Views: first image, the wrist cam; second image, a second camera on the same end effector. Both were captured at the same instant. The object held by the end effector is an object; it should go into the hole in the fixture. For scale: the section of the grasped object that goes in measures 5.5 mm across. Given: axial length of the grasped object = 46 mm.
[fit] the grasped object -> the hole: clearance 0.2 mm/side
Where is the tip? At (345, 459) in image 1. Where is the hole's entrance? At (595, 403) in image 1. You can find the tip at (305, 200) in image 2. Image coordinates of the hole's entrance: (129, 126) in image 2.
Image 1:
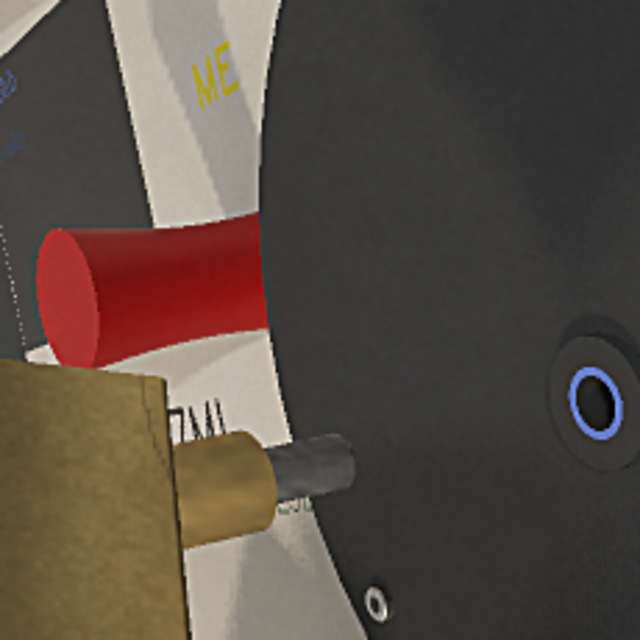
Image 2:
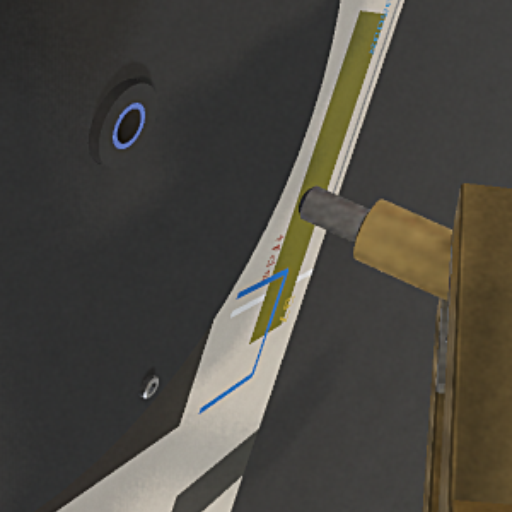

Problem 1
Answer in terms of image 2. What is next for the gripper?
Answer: It's lined up and straight, so push it straight in.
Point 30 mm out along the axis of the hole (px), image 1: (354, 455)
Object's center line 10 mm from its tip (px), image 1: (258, 478)
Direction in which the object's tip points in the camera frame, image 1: [0.91, -0.15, 0.39]
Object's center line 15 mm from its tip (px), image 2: (393, 240)
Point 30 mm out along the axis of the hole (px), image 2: (298, 197)
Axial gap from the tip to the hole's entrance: 31.1 mm
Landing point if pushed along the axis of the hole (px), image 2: (128, 126)
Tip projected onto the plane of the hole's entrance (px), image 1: (595, 405)
